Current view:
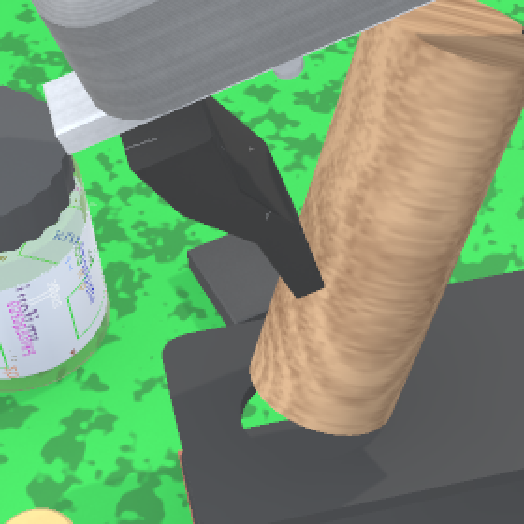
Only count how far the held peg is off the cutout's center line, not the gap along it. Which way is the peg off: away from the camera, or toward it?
toward

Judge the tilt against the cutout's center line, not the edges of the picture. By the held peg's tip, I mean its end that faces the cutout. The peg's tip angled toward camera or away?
toward

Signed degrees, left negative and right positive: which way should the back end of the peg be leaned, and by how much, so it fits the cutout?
-20°

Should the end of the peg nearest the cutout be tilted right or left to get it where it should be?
right

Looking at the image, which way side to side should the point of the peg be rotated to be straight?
Right

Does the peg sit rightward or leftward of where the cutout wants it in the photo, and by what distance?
Rightward, 2 mm

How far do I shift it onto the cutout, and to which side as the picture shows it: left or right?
2 mm to the left
